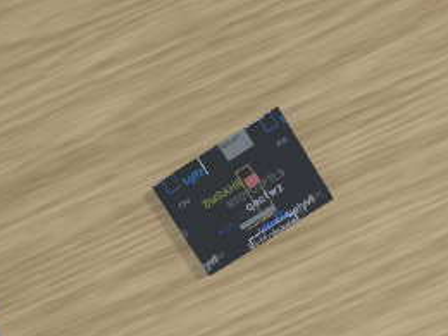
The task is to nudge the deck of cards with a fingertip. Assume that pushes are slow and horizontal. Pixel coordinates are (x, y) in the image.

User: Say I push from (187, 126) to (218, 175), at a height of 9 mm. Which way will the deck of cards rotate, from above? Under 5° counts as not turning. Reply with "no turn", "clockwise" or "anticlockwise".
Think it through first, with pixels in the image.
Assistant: In the image, it goes mostly down.
The center of mass is at (244, 193).
The push's line passes left of the center of mass.
Pushing down, left of the center of mass, turns it counterclockwise.
Answer: anticlockwise
